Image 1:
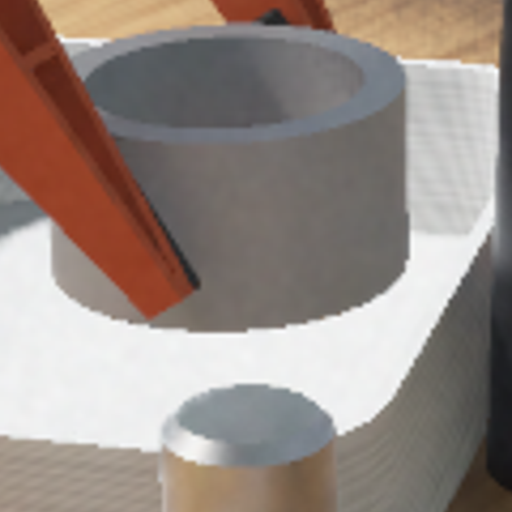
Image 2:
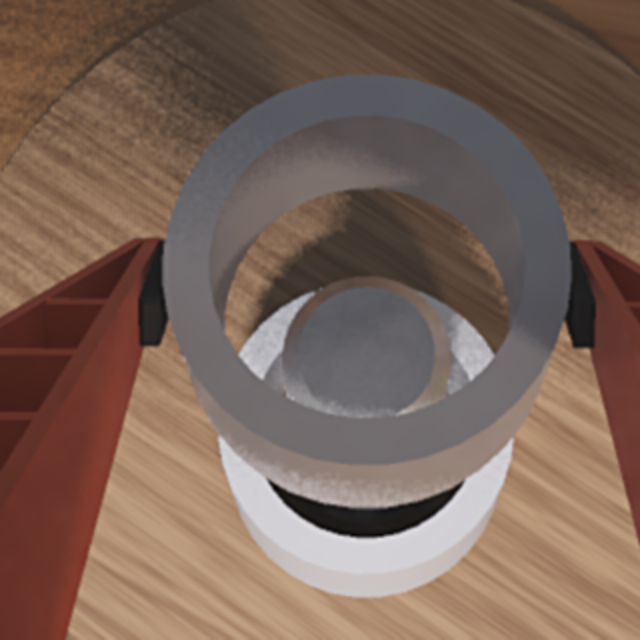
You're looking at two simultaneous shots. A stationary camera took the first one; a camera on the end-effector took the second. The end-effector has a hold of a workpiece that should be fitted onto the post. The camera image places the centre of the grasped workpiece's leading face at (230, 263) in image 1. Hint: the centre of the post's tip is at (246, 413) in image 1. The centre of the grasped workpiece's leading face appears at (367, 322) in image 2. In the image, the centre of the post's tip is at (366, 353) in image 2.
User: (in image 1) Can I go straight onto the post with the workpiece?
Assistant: Yes. It's lined up and straight, so guide it straight on.
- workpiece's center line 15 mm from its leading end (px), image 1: (225, 137)
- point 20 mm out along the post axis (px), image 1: (241, 250)
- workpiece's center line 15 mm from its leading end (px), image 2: (367, 281)
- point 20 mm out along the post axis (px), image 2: (366, 304)
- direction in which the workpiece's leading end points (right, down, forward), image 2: [0.00, 0.39, 0.92]
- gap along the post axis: 18.2 mm
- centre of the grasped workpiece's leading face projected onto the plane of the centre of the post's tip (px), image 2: (366, 365)
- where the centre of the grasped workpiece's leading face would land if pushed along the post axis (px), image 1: (234, 411)
